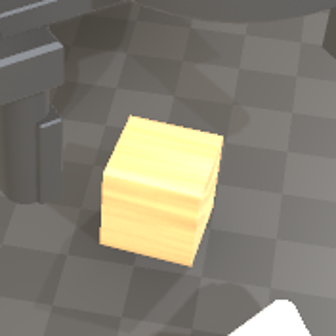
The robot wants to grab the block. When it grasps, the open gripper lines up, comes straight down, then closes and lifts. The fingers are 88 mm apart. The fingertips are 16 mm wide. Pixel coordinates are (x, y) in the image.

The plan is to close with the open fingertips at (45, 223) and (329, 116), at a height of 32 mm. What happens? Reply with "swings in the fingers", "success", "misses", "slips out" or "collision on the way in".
misses
